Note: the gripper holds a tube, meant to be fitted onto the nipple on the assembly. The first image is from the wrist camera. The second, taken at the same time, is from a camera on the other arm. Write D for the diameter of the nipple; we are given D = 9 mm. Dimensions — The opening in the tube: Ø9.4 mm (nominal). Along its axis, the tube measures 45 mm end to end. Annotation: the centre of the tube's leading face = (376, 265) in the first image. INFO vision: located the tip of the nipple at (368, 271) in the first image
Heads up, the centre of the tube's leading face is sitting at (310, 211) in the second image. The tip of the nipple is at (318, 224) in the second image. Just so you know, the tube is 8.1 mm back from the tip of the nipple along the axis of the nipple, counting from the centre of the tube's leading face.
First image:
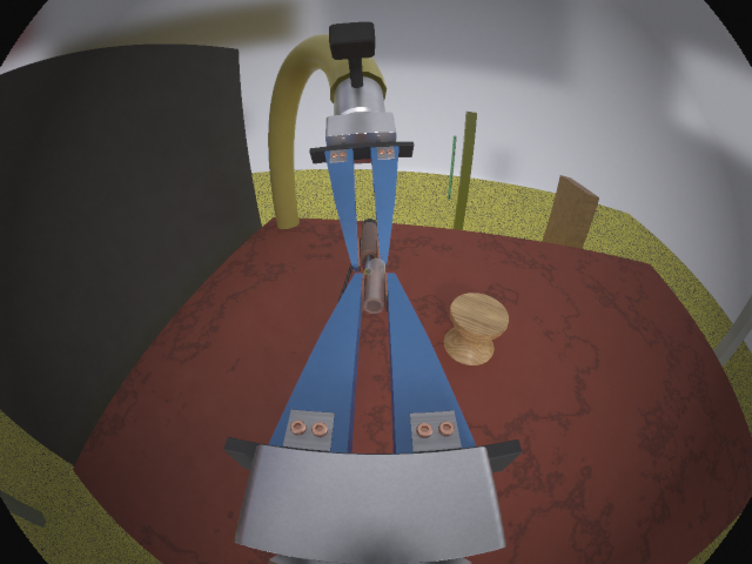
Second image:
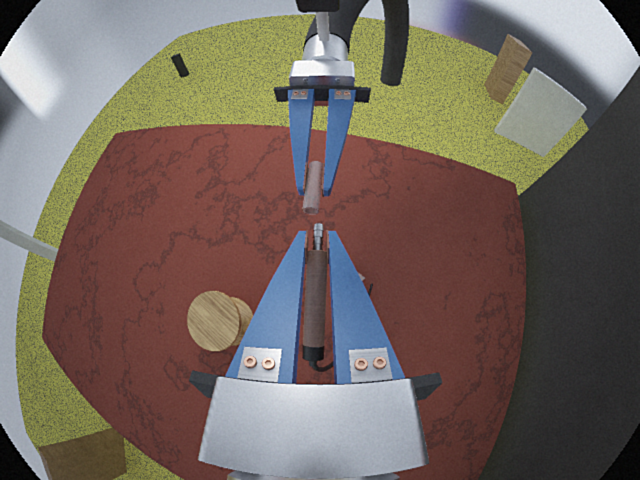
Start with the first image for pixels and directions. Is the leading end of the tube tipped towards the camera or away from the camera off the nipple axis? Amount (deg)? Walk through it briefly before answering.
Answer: If it were straight, the tube would be seen about 28° from end-on
It's seen about 33° from end-on
Its back end leans 33 - 28 = 5° away from the camera, so its leading end points towards the camera
=> towards, 5°

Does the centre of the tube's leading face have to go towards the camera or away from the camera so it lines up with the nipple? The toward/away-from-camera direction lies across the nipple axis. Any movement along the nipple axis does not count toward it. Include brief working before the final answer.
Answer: The first image: leading end at (376, 265), nipple at (368, 271)
The second image: leading end at (310, 211), nipple at (318, 224)
Let g be the gap along the axis, d the offset away from the first image's camera, and s the offset to the right in the first image
s ≈ 6.2 mm
In the first image it looks -4.7 mm out along the axis: 0.49 g + 0.87 d - 0.03 s = -4.7
In the second image it looks 10.6 mm out along the axis: 0.95 g - 0.3 d - 0.02 s = 10.6
Solving: g = 8.2 mm, d = -9.8 mm
=> away

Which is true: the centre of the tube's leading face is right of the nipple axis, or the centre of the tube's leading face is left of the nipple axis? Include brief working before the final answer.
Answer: Leading end at (376, 265), nipple at (368, 271)
Gap along the axis ≈ 8.1 mm
Pushed straight on, it lands at (376, 260)
Its miss has a component of 7.9 px right
Scale that way ≈ 1.28 px/mm
Offset = 7.9 / 1.28 = 6.2 mm
=> right
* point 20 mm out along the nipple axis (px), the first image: (368, 285)
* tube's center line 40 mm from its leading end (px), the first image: (374, 300)
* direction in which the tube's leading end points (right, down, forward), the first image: [0.04, -0.60, 0.80]
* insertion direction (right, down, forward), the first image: [-0.01, -0.53, 0.85]
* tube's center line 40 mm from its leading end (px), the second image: (315, 170)
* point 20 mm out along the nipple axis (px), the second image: (319, 202)
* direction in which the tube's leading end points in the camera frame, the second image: [-0.10, 0.94, -0.32]
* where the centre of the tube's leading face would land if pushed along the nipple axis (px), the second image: (310, 220)

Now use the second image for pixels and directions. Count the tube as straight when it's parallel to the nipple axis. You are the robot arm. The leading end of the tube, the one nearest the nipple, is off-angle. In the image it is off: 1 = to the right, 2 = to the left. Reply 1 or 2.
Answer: 2
